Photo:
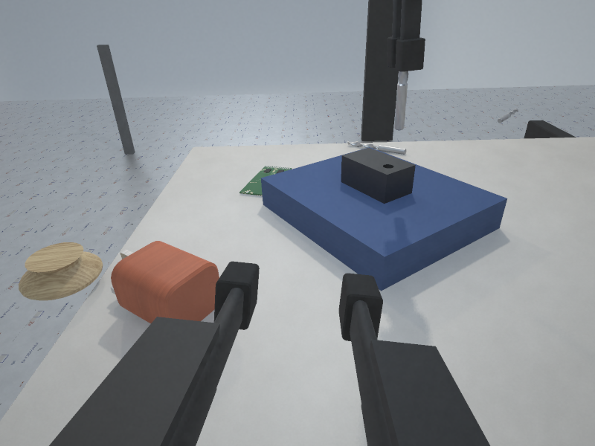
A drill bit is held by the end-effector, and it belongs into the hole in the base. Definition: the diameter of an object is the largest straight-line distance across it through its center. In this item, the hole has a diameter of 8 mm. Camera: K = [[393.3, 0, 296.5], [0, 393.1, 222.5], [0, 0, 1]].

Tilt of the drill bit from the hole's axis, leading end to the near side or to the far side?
far side
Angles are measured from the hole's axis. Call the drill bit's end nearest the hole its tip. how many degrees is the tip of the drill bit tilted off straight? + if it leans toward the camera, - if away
-8°
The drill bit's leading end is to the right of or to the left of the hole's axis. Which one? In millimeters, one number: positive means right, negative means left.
+5.0
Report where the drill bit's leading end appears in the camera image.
(399,128)
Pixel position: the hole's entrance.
(388,166)
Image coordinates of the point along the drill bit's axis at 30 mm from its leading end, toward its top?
(402,86)
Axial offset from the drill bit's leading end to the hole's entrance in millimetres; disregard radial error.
28.1 mm
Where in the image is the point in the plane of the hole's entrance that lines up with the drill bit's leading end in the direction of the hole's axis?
(395,166)
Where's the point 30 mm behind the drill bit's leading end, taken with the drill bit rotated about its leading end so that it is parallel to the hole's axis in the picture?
(403,84)
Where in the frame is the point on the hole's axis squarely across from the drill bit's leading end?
(391,129)
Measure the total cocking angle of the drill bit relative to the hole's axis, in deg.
8°
